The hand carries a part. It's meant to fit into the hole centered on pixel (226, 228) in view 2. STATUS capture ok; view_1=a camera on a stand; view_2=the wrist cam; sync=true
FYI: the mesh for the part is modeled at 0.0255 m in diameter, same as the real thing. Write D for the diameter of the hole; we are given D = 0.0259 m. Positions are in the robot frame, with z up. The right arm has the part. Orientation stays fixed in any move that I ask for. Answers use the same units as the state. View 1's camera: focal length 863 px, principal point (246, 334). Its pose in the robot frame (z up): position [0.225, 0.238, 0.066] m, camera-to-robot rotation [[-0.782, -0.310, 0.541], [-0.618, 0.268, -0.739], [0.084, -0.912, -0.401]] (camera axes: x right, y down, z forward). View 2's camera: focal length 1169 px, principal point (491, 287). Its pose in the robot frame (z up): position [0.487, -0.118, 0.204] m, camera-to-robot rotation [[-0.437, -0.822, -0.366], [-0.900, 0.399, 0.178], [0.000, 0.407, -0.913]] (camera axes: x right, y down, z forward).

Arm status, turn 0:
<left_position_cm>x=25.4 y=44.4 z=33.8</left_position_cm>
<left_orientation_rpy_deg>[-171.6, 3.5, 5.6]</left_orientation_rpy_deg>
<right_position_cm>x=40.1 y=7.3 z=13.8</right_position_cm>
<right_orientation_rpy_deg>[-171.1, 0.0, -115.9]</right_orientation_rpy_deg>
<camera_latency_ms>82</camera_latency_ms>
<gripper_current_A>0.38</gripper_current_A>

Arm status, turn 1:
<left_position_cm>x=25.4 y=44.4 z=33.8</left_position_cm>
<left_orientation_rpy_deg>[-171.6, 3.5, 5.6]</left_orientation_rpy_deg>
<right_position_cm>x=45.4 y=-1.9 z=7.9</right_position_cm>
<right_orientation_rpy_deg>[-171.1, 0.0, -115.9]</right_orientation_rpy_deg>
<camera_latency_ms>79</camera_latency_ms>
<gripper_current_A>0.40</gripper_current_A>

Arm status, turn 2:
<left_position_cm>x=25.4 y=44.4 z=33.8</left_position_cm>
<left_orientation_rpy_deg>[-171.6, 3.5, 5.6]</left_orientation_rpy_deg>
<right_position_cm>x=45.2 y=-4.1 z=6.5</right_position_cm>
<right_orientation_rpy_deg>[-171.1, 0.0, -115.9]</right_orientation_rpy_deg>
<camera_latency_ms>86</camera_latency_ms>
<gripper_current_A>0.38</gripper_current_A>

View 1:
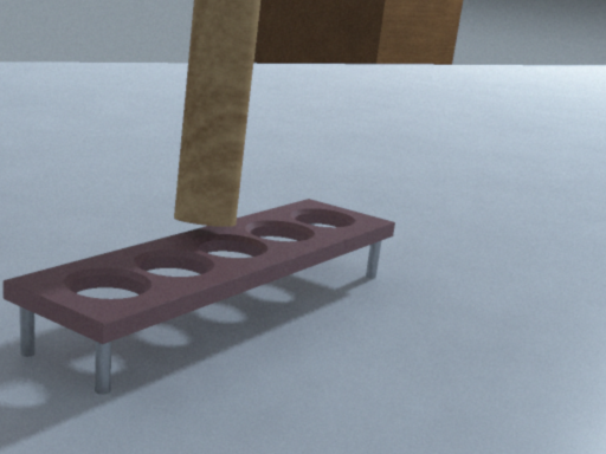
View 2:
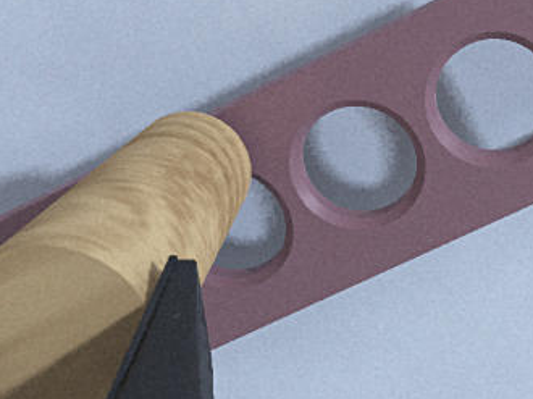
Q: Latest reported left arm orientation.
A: [-171.6, 3.5, 5.6]

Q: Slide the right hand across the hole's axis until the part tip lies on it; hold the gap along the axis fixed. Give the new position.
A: x=43.6 y=-3.9 z=6.5
